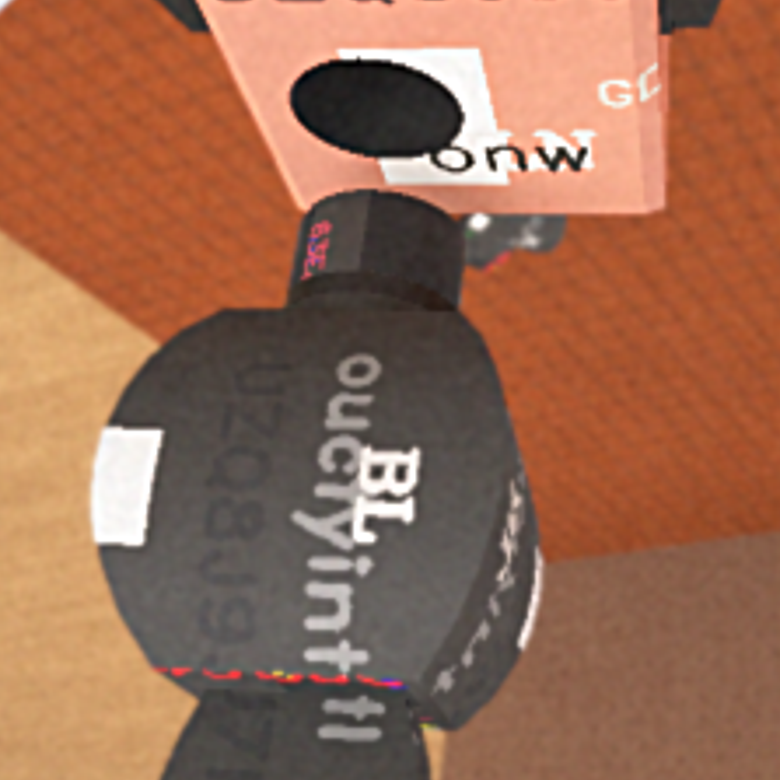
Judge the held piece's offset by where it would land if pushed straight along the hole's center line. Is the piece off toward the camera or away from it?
away
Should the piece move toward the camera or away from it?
toward
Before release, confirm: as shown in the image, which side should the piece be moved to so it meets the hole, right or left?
Left
